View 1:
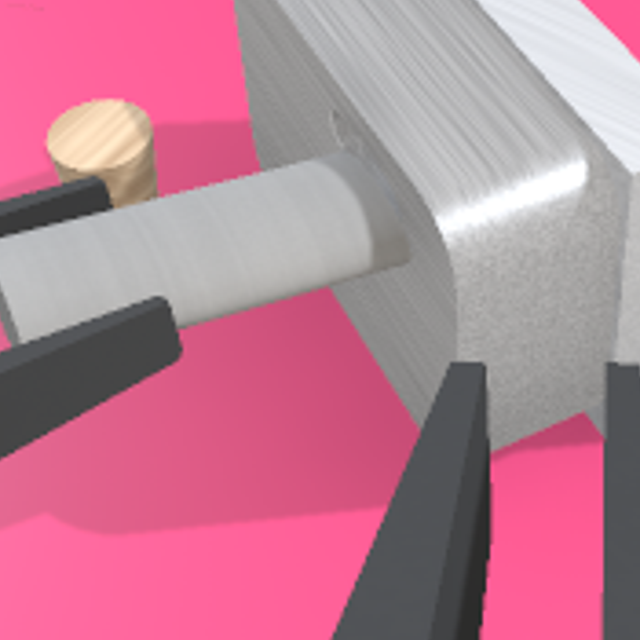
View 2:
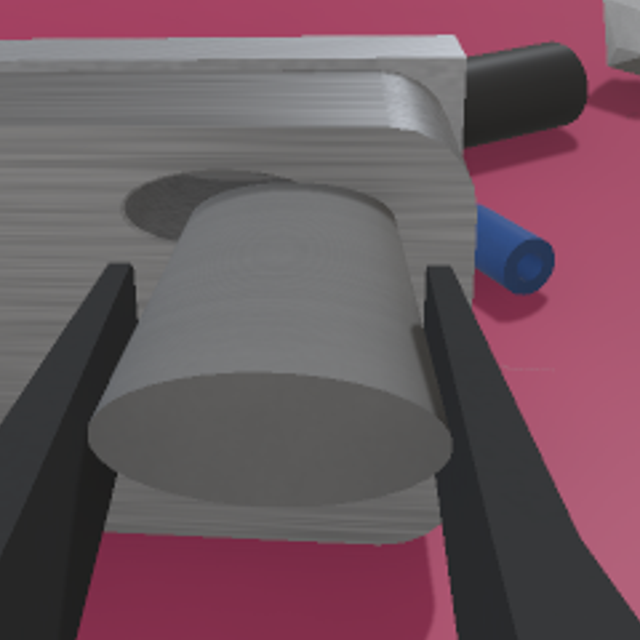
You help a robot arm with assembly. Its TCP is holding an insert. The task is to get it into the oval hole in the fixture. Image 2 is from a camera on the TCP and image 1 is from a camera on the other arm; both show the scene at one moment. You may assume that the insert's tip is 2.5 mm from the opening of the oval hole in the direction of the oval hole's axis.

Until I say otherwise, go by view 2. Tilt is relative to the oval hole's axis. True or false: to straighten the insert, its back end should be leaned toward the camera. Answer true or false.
false
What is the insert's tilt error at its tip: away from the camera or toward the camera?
The tip is off by 7° away from the camera.
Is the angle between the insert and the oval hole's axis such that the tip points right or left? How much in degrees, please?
1° right
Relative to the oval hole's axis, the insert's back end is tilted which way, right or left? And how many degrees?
1° left
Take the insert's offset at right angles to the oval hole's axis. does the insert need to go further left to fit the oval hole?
yes
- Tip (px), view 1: x=373, y=206
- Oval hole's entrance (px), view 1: x=363, y=165
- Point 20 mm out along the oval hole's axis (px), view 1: x=250, y=207
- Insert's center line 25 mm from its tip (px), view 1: x=226, y=246
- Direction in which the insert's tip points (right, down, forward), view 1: [0.88, -0.24, 0.40]
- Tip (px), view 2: x=291, y=221
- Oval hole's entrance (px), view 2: x=223, y=211
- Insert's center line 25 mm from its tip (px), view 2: x=284, y=285
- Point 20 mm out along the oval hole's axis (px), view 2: x=207, y=278
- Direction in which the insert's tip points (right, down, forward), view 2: [0.12, -0.19, 0.97]
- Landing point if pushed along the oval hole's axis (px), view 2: x=292, y=214
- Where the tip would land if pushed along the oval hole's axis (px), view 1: x=388, y=200
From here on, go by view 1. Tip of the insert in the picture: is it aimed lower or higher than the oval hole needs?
lower
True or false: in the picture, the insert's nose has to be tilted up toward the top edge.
True
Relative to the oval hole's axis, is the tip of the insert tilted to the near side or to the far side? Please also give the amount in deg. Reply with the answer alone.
5° to the far side
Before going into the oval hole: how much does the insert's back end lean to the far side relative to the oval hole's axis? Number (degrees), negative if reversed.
-5
